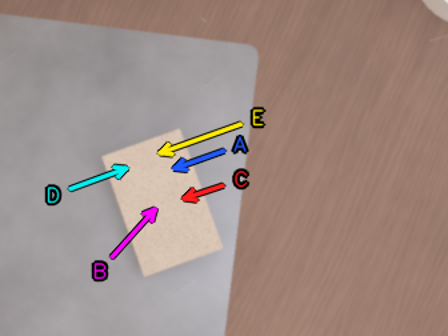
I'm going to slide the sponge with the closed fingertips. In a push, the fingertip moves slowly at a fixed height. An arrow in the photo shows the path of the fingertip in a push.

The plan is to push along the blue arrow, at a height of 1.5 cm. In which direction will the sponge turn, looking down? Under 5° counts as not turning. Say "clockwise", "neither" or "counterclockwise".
counterclockwise

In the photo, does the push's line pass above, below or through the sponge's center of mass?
Above it

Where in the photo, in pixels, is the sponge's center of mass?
(163, 203)

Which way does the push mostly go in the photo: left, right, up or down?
left

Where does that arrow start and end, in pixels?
From (223, 150) to (174, 168)
